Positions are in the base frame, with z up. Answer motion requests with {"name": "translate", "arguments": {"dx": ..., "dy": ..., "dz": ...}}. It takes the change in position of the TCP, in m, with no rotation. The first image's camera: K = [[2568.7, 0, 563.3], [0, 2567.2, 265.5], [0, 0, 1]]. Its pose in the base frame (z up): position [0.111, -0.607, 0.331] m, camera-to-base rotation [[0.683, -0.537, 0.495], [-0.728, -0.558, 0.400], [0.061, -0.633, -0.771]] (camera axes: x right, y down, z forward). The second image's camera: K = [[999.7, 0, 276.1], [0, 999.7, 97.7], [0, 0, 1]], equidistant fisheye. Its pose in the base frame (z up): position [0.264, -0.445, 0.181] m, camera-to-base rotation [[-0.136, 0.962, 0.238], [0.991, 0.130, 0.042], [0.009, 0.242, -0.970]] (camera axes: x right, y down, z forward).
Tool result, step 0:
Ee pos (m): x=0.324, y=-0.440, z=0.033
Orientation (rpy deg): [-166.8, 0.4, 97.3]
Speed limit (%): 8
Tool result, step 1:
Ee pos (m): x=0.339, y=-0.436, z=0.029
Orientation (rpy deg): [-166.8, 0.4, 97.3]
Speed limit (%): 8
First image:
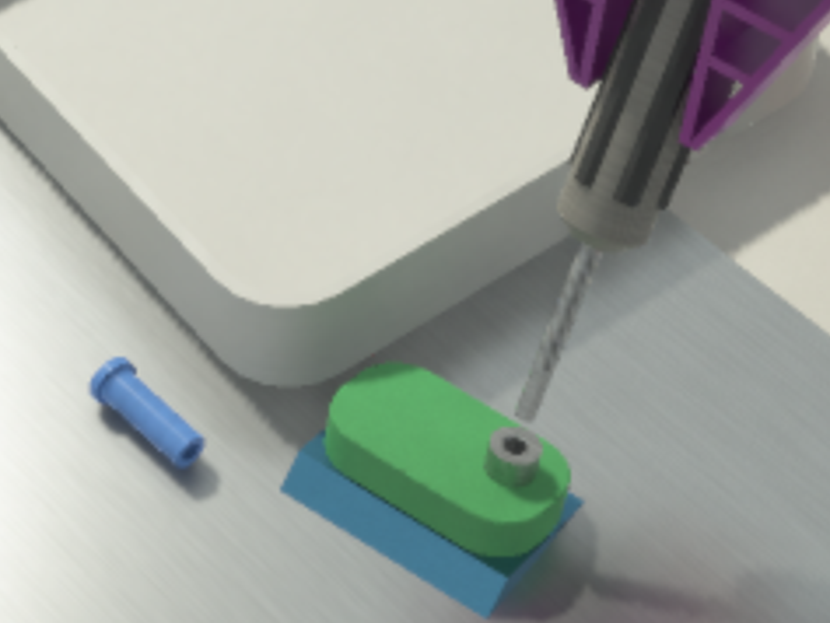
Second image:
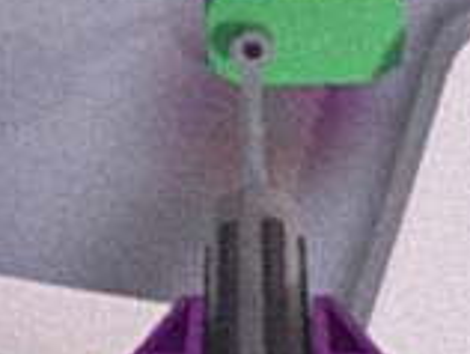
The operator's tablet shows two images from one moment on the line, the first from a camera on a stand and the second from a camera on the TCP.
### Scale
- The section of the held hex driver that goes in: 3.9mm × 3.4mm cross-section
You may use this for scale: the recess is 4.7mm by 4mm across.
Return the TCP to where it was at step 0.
{"name": "translate", "arguments": {"dx": -0.015, "dy": -0.004, "dz": 0.004}}
